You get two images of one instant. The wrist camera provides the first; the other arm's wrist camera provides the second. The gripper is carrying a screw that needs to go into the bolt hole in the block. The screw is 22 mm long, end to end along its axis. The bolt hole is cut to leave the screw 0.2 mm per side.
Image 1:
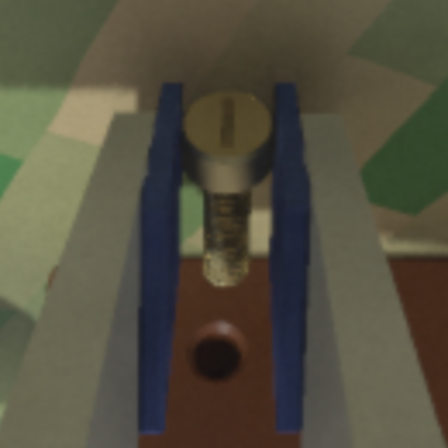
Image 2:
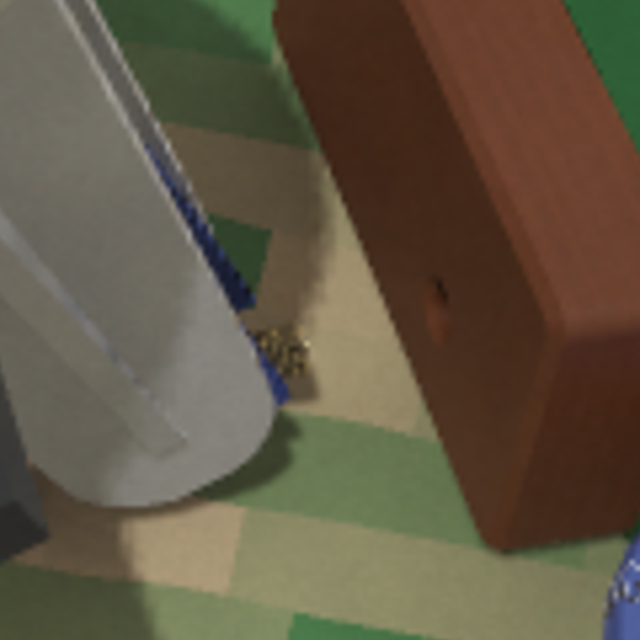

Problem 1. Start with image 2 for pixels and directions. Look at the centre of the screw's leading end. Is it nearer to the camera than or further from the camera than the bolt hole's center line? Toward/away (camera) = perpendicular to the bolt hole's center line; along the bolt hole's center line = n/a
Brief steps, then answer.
Image 2: leading end at (302, 347), bolt hole at (437, 311)
Image 1: leading end at (226, 268), bolt hole at (217, 352)
Let g be the gap along the axis, d the offset away from image 2's camera, and s the offset downward in image 2
s ≈ 1.5 mm
In image 2 it looks 12.5 mm out along the axis: 0.95 g + 0.32 d = 12.5
In image 1 it looks 0.8 mm across the axis (right is positive): 0.63 d - 0.78 s = 0.8
Solving: g = 12.1 mm, d = 3.1 mm
Final answer: Further
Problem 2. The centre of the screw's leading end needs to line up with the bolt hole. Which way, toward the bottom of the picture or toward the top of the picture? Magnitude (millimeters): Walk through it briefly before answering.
Leading end at (302, 347), bolt hole at (437, 311)
Gap along the axis ≈ 12.2 mm
Pushed straight in, it lands at (429, 328)
Its miss has a component of 16.1 px toward the bottom of the picture
Scale that way ≈ 10.9 px/mm
Offset = 16.1 / 10.9 = 1.5 mm
Final answer: Up, 1.5 mm
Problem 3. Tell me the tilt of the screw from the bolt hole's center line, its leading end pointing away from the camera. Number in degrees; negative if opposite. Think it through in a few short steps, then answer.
If it were straight, the screw would be seen about 74° from end-on
It's seen about 79° from end-on
Its tail end leans 79 - 74 = 5° further from the camera, so its leading end points nearer to the camera
Final answer: -5
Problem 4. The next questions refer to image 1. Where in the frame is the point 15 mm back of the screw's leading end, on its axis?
(227, 174)
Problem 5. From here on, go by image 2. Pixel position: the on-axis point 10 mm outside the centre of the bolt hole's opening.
(333, 326)
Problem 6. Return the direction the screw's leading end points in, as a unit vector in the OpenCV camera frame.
[0.97, -0.23, 0.09]
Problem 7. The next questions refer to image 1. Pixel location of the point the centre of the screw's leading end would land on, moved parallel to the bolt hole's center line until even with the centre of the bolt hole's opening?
(224, 323)
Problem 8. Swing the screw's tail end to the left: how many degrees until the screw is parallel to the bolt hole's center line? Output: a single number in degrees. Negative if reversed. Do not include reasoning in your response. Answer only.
0
